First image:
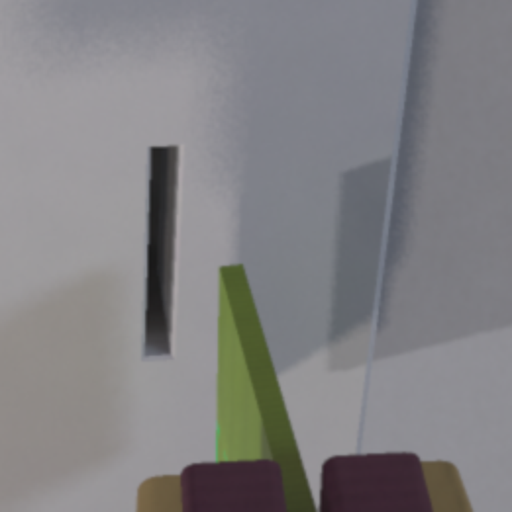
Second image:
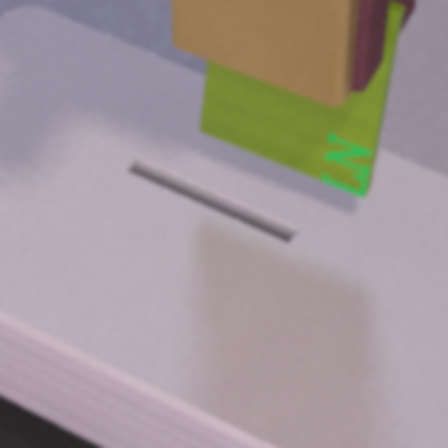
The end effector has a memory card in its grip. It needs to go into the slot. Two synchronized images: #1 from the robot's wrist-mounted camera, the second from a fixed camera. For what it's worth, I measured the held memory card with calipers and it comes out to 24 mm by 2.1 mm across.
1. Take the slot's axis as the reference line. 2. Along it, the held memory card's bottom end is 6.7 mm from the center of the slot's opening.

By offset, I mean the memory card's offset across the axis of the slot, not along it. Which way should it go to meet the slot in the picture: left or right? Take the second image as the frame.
Left
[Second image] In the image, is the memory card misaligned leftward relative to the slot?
No
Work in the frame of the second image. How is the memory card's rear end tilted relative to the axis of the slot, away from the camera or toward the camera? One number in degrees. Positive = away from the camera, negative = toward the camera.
2
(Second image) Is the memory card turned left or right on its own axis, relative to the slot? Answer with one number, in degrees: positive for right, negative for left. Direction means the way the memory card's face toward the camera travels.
2
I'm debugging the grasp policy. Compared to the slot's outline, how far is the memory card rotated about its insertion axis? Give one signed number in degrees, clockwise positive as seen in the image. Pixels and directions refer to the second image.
-2°
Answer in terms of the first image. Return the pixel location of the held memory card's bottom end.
[228, 366]
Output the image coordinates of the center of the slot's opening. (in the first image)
[161, 257]
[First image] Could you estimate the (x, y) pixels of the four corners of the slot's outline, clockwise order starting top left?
[150, 149], [180, 147], [171, 357], [144, 359]
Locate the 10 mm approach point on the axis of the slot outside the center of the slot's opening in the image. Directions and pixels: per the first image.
[174, 333]
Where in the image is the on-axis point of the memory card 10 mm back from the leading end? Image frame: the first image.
[250, 450]
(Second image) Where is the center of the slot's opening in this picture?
[211, 198]
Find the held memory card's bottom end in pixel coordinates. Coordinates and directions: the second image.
[283, 160]
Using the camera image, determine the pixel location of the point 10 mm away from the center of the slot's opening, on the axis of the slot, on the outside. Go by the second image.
[216, 147]
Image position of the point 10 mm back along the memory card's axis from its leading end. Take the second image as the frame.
[291, 106]
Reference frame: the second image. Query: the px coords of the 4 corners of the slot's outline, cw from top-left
[137, 157], [297, 229], [288, 241], [127, 169]
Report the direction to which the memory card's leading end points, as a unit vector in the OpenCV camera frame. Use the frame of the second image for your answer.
[0.01, 0.77, 0.64]
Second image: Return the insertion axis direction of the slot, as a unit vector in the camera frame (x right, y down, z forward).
[0.03, 0.75, 0.66]
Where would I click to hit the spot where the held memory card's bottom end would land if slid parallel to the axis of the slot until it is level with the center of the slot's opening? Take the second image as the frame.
[279, 195]
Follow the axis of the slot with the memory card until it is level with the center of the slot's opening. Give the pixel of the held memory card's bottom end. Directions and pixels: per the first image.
[217, 315]
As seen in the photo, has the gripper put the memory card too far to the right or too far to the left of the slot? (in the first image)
It has put it too far to the right.
